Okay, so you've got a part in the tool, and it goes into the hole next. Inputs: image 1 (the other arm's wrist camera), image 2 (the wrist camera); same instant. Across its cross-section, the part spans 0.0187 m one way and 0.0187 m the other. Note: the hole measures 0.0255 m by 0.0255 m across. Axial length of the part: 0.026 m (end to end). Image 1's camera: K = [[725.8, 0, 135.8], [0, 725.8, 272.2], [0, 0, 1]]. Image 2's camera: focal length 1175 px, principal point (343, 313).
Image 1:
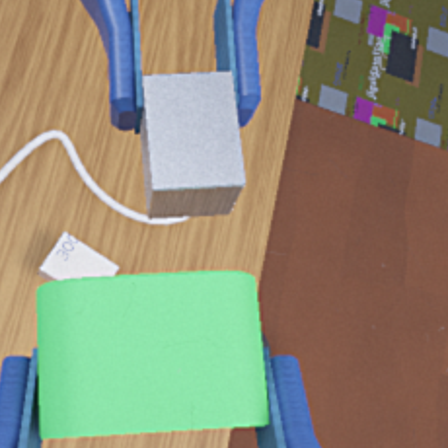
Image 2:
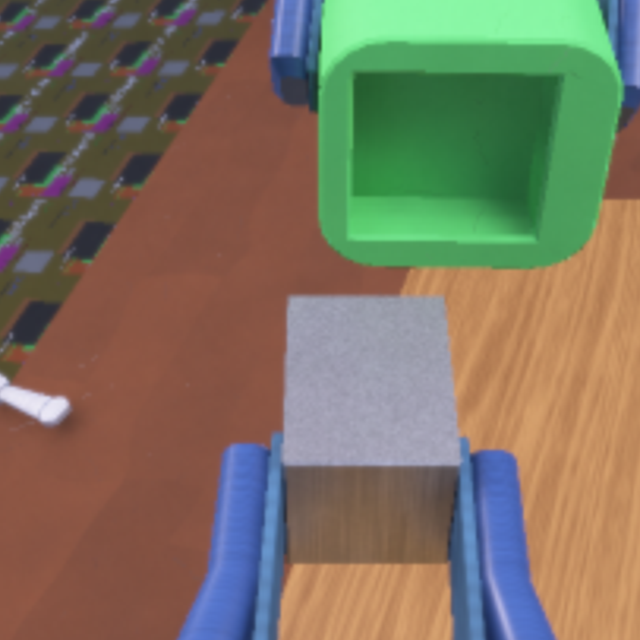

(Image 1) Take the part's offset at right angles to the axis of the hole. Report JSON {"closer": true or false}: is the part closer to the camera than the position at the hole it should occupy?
{"closer": false}
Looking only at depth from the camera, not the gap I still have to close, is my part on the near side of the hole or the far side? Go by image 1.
It's on the far side.
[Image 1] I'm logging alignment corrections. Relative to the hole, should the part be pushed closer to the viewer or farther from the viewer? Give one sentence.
It should be pushed closer to the viewer.
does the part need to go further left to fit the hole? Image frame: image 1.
yes
